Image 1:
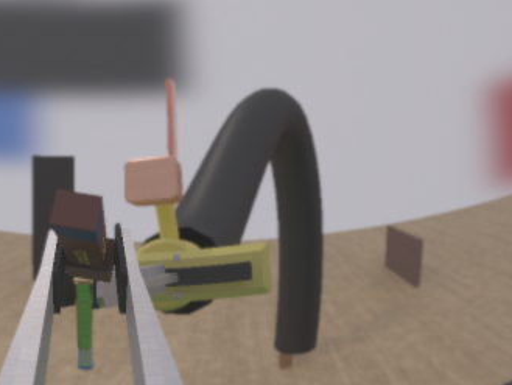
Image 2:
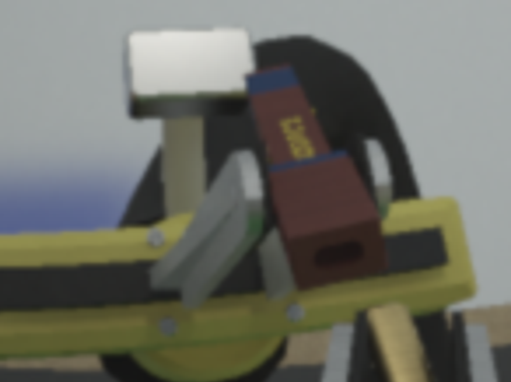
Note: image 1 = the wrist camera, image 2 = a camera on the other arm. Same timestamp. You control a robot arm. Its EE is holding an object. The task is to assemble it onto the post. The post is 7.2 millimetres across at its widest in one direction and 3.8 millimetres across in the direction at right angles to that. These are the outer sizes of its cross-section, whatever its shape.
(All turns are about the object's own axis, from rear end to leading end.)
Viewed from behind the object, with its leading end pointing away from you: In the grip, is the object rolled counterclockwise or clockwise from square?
Clockwise
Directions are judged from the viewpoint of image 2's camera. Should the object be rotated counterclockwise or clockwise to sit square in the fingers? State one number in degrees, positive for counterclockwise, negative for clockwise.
-10.5
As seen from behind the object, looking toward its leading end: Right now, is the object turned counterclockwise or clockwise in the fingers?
Clockwise
